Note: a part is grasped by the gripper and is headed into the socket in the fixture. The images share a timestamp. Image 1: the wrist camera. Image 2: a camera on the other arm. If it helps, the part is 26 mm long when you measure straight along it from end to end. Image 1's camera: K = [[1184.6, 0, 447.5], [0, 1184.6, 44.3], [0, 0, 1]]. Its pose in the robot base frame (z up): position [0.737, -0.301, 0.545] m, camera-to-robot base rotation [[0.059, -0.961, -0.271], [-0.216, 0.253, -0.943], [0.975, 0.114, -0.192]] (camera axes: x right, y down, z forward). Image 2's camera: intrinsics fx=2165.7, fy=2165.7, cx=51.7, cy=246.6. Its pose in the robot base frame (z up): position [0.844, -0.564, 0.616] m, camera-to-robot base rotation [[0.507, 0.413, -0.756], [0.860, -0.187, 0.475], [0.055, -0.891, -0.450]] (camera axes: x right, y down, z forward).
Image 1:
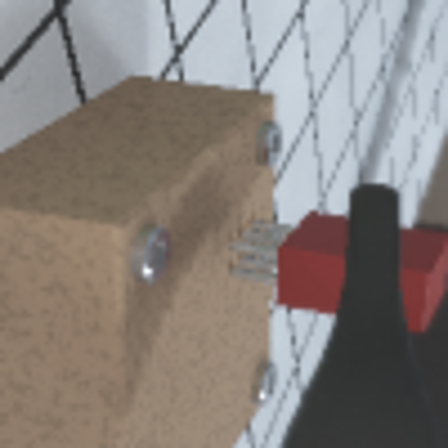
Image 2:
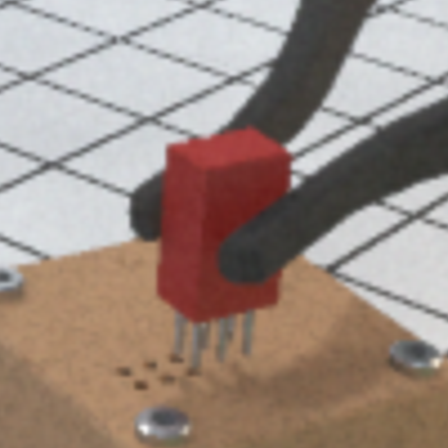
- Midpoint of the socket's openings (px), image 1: (242, 242)
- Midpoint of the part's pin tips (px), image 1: (242, 247)
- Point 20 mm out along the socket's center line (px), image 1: (387, 264)
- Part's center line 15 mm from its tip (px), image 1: (355, 267)
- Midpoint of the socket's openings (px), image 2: (159, 371)
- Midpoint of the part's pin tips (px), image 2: (212, 352)
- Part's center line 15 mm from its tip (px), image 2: (222, 235)
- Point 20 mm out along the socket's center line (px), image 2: (173, 216)
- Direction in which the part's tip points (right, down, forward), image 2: [-0.04, 0.90, 0.43]
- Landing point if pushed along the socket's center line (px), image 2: (210, 370)
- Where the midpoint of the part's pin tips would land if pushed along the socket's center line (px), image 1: (225, 244)
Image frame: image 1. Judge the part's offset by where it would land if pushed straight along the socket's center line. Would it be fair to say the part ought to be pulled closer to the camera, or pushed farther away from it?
pushed
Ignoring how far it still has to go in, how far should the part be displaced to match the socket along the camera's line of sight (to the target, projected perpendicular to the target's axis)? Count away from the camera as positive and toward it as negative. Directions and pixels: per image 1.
+6 mm
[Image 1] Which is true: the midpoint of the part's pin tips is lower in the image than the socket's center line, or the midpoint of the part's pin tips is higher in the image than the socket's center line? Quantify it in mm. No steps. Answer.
1 mm lower
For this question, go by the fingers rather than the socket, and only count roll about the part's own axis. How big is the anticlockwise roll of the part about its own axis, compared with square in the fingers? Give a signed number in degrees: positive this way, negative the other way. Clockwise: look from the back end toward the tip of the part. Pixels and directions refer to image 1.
-13.5
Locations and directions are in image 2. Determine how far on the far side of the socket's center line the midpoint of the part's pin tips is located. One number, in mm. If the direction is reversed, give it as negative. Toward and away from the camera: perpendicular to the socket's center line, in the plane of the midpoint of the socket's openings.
2
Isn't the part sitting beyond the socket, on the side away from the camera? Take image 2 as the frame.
Yes
